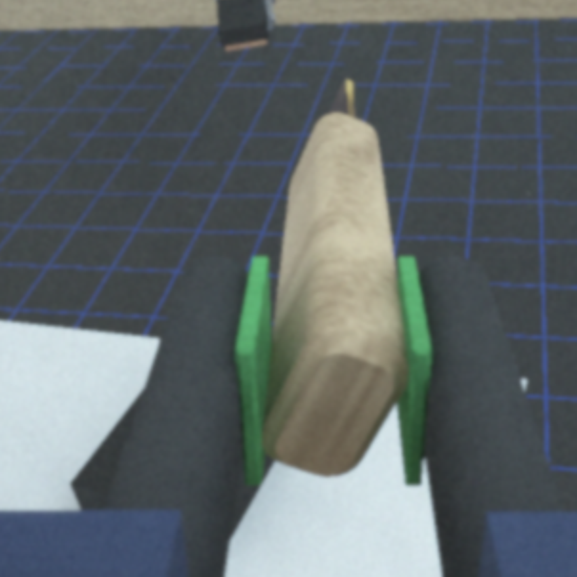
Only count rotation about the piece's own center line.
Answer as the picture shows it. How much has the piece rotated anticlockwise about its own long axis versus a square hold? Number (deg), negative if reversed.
-24
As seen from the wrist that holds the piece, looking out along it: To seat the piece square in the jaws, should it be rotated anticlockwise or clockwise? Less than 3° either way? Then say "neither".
anticlockwise
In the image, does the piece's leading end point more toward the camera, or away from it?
away
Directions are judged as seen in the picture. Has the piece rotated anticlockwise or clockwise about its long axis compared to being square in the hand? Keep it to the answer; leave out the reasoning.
clockwise
